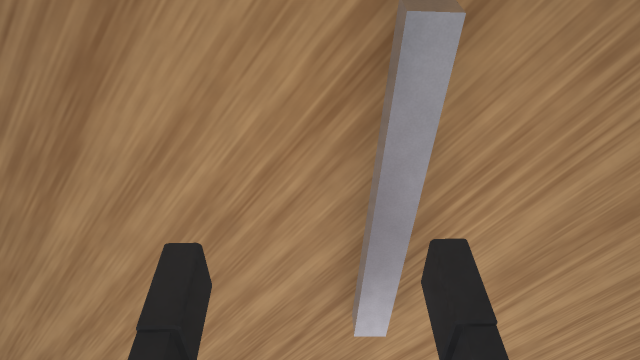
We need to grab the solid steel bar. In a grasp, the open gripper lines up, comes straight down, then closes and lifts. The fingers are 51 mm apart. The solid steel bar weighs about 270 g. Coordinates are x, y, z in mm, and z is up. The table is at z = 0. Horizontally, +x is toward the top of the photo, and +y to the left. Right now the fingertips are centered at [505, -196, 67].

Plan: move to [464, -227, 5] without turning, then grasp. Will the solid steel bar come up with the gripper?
Yes.
